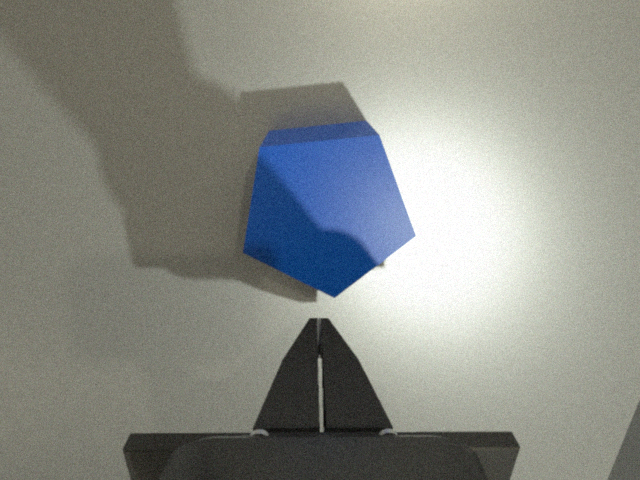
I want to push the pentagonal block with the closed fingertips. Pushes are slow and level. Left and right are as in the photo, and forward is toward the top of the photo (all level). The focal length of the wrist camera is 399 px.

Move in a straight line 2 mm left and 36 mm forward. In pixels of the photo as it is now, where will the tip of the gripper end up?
(314, 251)

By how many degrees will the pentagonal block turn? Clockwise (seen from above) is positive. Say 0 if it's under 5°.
0

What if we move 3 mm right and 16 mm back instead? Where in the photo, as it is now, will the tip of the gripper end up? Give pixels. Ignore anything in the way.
(326, 353)
